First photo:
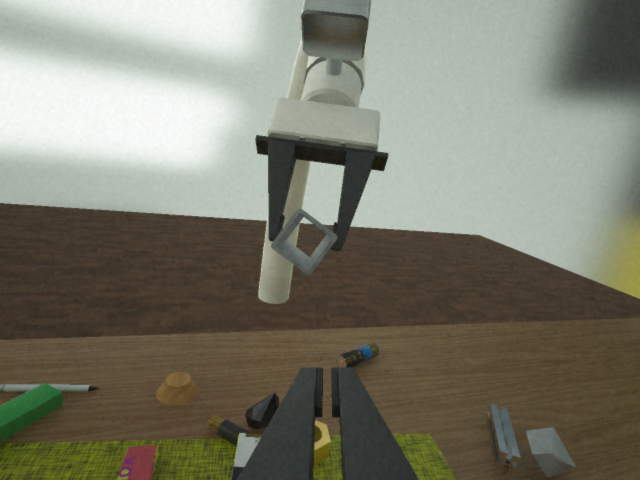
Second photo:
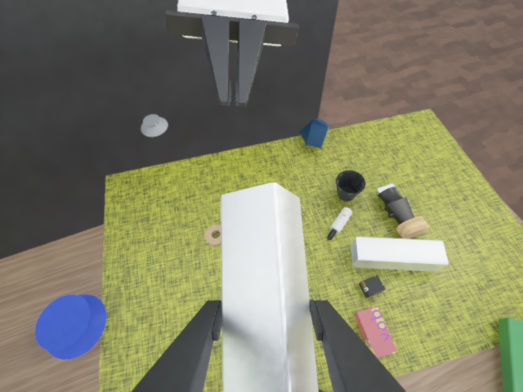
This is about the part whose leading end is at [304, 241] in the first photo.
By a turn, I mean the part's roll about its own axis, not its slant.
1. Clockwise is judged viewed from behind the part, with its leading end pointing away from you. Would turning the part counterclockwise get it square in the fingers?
No

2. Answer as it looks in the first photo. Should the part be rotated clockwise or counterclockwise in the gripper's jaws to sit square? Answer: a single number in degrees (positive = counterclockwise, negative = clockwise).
28.8

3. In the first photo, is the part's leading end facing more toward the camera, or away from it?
Toward

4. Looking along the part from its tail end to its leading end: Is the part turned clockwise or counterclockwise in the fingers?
Counterclockwise
